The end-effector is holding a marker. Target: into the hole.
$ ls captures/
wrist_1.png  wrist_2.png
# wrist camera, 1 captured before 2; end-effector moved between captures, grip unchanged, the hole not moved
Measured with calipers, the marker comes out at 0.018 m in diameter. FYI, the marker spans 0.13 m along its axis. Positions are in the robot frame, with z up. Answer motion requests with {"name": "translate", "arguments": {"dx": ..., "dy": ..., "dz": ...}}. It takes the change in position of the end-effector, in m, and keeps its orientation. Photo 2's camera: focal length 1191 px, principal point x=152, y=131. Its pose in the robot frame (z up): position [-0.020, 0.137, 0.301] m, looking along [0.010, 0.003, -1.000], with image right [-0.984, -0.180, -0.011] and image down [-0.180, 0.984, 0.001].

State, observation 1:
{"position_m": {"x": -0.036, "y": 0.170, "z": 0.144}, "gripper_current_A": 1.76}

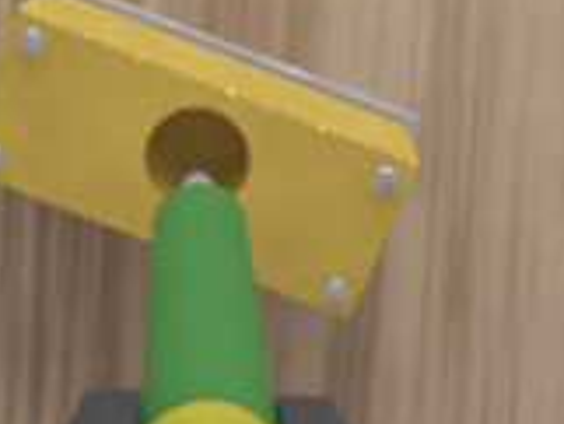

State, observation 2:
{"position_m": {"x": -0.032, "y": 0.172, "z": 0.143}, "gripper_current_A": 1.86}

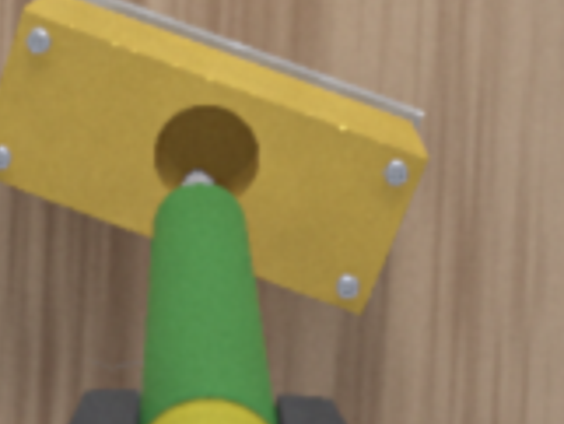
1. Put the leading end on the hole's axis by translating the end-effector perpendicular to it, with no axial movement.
{"name": "translate", "arguments": {"dx": -0.001, "dy": -0.004, "dz": 0.001}}

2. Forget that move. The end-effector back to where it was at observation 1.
{"name": "translate", "arguments": {"dx": -0.004, "dy": -0.002, "dz": 0.001}}

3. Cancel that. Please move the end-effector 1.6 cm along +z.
{"name": "translate", "arguments": {"dx": 0.000, "dy": 0.000, "dz": 0.016}}
